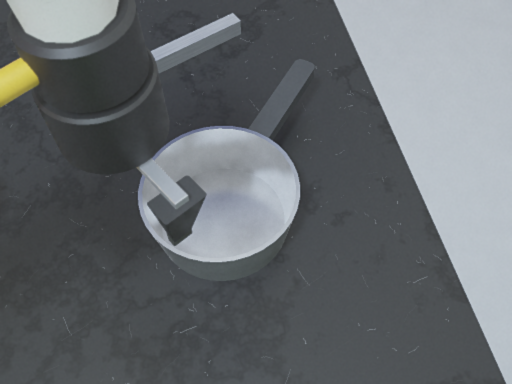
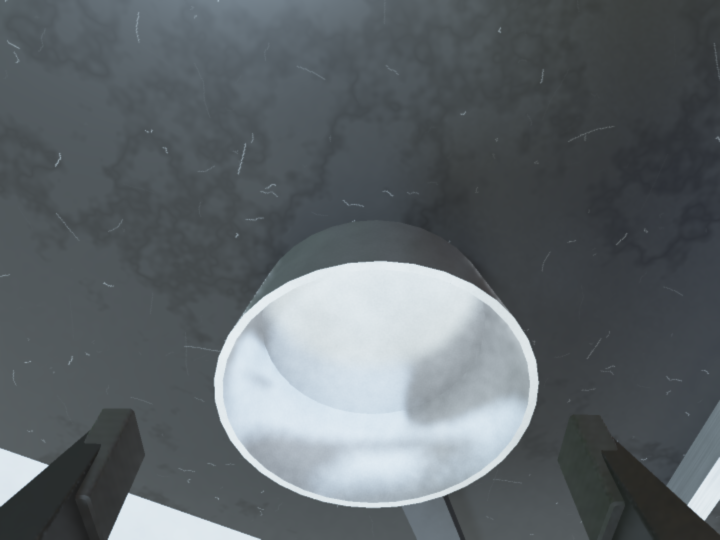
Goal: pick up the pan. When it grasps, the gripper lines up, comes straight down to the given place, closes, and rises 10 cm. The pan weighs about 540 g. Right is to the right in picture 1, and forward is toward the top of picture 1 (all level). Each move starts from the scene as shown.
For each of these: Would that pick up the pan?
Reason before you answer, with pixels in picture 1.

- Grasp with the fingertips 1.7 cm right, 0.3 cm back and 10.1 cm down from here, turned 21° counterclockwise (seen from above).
Open fingertips: (131, 233) and (228, 280)
Their height above the table: 4.6 cm
Way in: clear.
The fingers overlap it by 1.1 cm from their tips.
They meet a corner or a slope.
That's too steep for friction to hold.
Answer: No.

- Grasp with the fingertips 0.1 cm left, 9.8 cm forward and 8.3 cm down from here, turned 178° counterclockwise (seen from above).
Open fingertips: (136, 115) and (196, 179)
Their height above the table: 6.4 cm
Way in: clear.
Between the pads: nothing. They close 0.7 cm short of it.
Answer: No.
